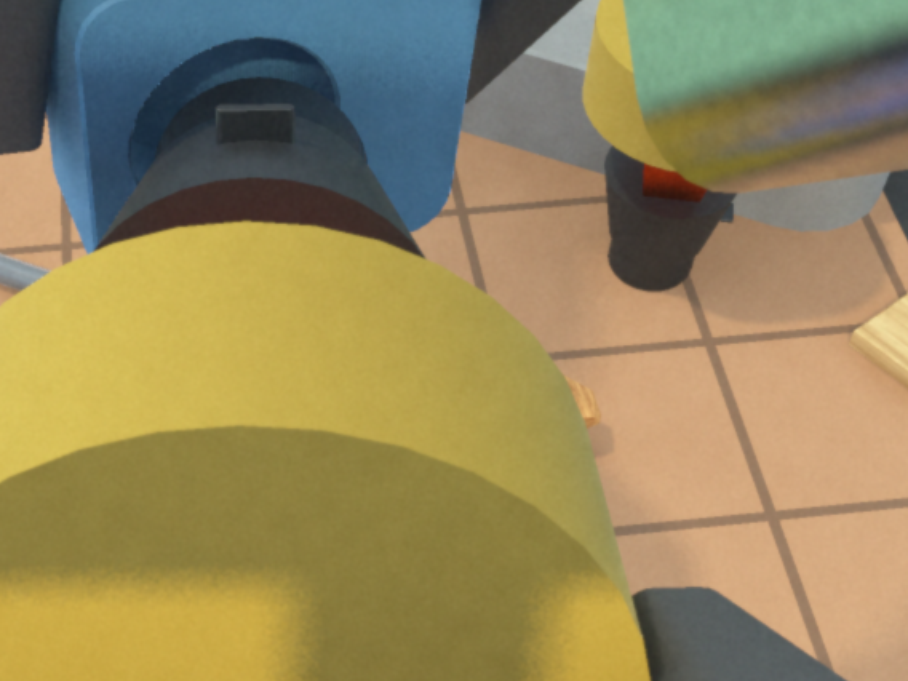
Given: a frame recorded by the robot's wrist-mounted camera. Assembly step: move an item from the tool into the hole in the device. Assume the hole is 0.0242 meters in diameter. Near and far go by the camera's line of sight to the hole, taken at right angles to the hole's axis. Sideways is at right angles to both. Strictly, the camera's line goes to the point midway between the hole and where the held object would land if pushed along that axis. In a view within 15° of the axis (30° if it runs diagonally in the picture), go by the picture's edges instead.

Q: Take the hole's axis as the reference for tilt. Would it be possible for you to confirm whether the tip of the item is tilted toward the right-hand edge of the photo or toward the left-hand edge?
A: It is tilted toward the right-hand edge.
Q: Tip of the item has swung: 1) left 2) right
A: 2
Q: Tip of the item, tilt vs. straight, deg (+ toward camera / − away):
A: -20.6°
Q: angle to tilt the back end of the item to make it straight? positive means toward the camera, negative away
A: -20.6°
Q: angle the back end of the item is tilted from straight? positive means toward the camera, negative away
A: +20.6°
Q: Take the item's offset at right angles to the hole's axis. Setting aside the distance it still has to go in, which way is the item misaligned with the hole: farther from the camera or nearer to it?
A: Farther
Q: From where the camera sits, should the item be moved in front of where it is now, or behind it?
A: in front
